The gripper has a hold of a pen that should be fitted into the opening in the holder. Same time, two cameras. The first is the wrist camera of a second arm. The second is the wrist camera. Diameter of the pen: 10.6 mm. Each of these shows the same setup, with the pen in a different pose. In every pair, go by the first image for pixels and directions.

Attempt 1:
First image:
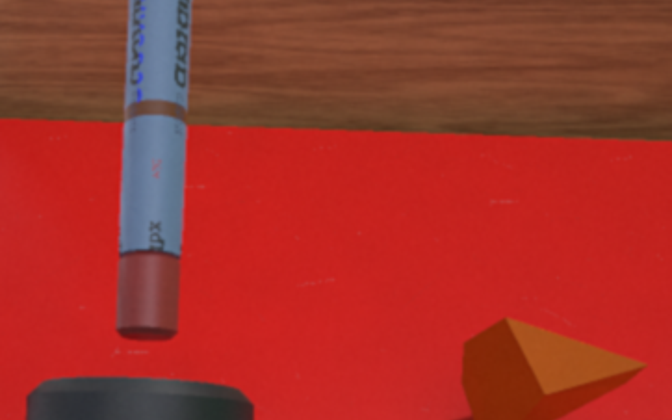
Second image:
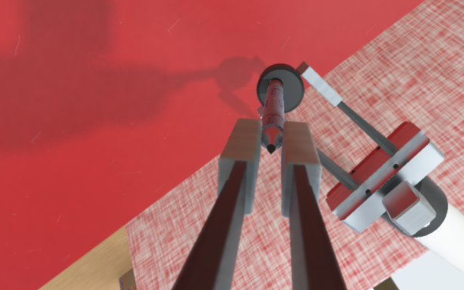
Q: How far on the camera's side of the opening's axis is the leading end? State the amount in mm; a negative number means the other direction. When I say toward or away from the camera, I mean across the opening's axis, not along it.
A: 0.0

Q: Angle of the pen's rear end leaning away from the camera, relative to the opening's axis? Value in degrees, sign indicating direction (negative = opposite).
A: 0

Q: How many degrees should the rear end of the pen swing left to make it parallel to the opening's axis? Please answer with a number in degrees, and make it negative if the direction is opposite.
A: 0

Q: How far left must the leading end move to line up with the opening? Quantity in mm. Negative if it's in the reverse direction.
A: 0.0

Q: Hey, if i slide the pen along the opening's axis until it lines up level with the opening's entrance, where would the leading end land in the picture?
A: [144, 390]

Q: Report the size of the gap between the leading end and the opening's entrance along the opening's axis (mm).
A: 8.9

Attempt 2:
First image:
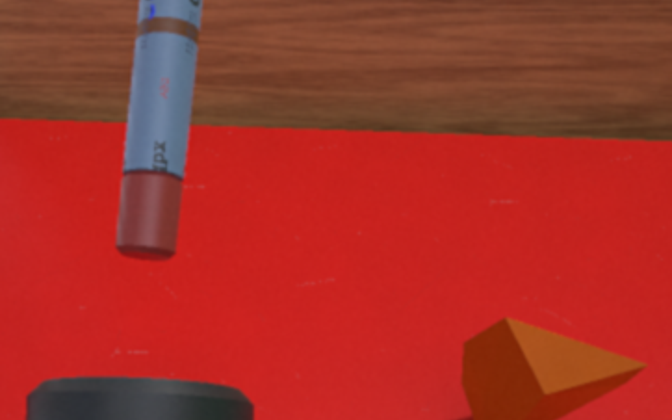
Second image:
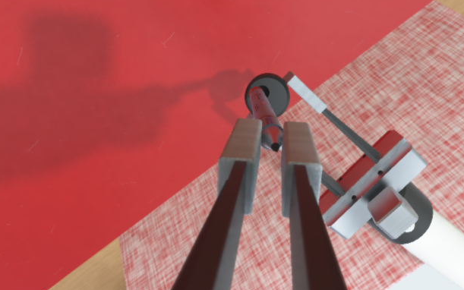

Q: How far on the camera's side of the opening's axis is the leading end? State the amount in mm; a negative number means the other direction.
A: -3.7

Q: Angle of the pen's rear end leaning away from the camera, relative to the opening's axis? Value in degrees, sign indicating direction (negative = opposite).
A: -5

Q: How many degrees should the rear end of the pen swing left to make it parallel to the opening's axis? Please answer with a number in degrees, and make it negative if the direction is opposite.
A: 4

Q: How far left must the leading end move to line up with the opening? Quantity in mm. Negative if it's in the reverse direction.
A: -0.8

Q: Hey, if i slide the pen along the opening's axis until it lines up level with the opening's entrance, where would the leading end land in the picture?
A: [139, 392]

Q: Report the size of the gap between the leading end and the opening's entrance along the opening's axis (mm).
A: 23.4
